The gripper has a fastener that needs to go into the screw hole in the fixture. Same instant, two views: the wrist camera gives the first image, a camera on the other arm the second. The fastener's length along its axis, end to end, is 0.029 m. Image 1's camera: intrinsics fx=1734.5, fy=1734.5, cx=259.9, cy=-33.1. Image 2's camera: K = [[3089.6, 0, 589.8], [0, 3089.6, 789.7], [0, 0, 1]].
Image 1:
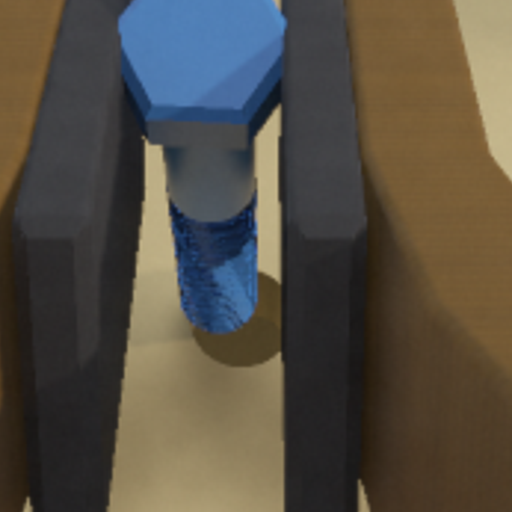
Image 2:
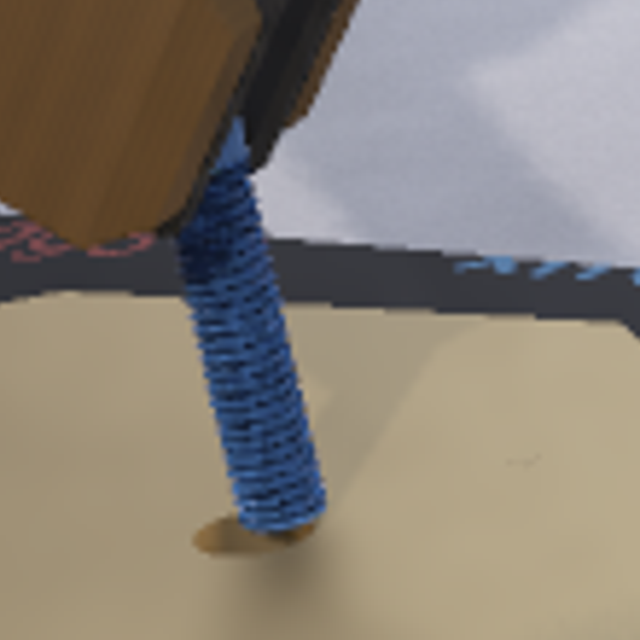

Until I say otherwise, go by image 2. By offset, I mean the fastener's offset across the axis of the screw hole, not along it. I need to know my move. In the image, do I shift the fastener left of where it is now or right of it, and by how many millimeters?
Left of it, 1.4 mm
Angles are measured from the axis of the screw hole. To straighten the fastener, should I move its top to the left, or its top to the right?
Top to the right
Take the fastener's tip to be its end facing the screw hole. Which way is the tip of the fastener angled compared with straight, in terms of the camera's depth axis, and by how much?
Toward the camera, 2°
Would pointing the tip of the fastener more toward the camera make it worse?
Yes
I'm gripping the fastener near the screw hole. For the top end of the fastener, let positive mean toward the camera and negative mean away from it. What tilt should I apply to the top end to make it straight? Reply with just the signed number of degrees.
2
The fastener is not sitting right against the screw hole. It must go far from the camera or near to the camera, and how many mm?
Near to the camera, by 0.6 mm.
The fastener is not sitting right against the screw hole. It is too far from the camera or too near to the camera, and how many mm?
Too far from the camera, by 0.6 mm.
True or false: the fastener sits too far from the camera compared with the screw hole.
True
